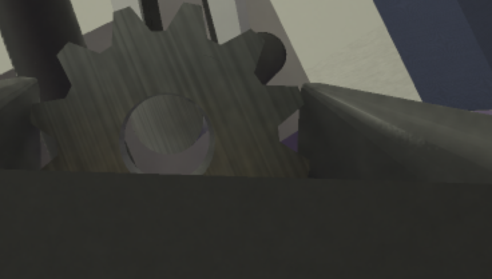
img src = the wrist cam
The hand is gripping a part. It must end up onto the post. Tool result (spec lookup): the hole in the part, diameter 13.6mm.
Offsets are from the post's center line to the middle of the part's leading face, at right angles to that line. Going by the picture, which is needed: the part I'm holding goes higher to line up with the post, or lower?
higher
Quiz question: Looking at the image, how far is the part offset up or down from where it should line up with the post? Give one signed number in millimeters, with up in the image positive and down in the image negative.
-2 mm
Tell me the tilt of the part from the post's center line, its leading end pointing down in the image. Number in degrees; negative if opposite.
9
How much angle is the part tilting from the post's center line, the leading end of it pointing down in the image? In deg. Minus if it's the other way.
9
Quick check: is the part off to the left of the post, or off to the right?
It's off to the right.
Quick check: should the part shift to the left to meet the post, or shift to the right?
It should shift to the left.
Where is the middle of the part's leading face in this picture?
[166, 137]
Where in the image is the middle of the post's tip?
[166, 117]
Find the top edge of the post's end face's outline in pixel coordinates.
[166, 79]
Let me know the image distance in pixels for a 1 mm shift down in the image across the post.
5.9
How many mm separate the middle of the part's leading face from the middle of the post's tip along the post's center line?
6 mm
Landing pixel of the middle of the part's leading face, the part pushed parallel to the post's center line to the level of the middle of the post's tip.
[175, 130]
